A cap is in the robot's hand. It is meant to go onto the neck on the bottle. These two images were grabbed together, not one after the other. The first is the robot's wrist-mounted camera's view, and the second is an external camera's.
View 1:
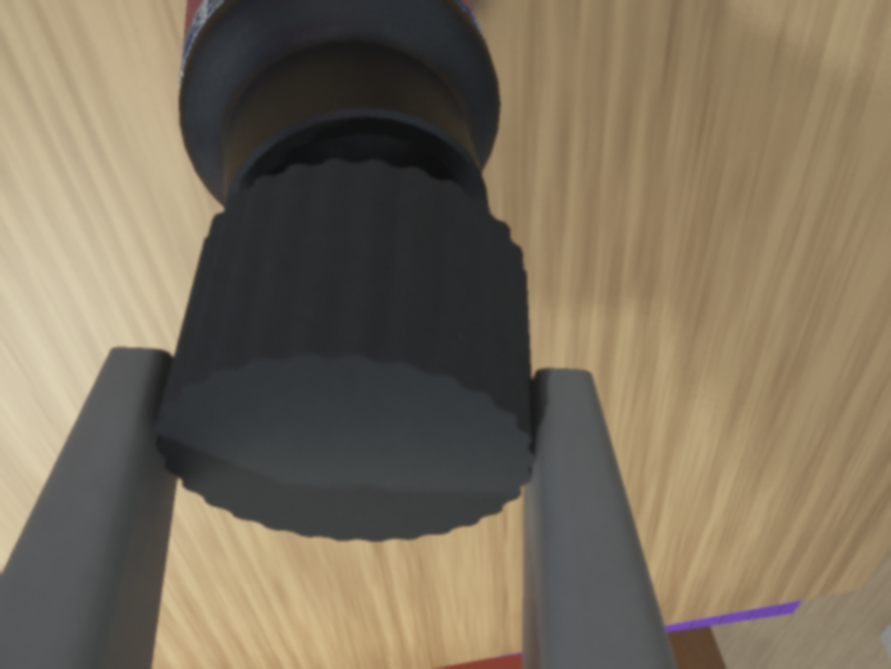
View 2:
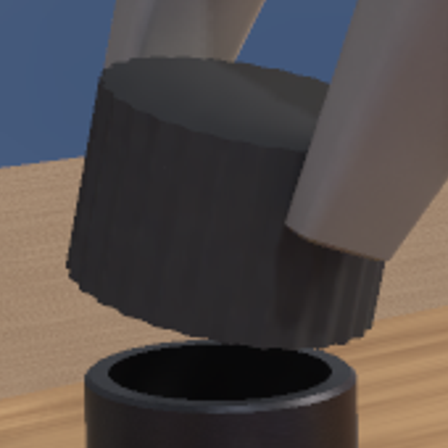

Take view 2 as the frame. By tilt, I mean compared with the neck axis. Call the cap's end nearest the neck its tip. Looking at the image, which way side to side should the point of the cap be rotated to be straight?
Right

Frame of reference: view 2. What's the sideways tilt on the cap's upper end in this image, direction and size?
Right, 11°

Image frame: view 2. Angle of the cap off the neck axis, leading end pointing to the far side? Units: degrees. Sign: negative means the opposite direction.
5

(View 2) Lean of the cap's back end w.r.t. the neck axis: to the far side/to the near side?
near side
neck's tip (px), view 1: [359, 228]
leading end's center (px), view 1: [365, 281]
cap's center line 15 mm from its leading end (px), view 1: [356, 379]
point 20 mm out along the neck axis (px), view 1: [375, 333]
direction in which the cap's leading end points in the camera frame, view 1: [0.02, -0.80, 0.61]
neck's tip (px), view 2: [219, 371]
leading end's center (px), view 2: [218, 291]
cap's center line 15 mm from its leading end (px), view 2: [239, 184]
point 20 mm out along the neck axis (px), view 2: [217, 223]
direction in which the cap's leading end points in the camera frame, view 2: [-0.15, 0.95, 0.27]
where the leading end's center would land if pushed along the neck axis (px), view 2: [220, 371]
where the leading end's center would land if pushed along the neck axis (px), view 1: [358, 228]
